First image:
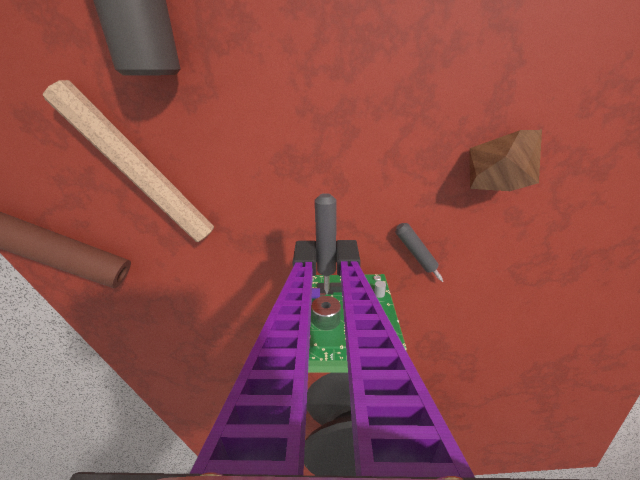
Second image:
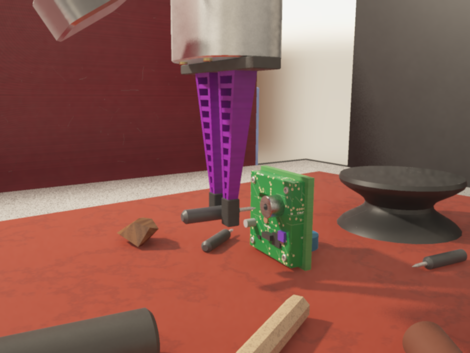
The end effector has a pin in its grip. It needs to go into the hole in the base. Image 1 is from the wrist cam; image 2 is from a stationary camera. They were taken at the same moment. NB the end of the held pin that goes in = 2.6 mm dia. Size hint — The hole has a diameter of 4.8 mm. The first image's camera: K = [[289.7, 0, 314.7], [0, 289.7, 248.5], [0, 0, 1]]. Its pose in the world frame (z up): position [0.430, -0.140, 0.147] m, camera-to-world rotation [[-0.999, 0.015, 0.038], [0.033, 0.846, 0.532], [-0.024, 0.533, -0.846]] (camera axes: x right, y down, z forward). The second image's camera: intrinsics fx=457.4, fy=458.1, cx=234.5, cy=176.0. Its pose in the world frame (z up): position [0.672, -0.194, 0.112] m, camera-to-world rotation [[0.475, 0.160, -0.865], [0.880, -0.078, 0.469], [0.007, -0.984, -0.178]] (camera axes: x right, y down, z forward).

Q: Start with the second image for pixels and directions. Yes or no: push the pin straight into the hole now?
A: Yes. It's lined up and straight, so slide it straight in.
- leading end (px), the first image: [326, 294]
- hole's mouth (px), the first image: [326, 305]
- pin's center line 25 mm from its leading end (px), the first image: [326, 250]
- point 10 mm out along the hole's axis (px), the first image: [325, 289]
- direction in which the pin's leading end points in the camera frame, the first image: [0.03, 0.85, 0.53]
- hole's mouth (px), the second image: [265, 207]
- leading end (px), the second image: [255, 208]
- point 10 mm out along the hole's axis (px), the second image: [252, 208]
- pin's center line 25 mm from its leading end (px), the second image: [220, 212]
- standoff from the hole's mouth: 7 mm
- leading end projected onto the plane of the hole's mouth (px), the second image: [265, 206]
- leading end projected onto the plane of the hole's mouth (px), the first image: [327, 305]
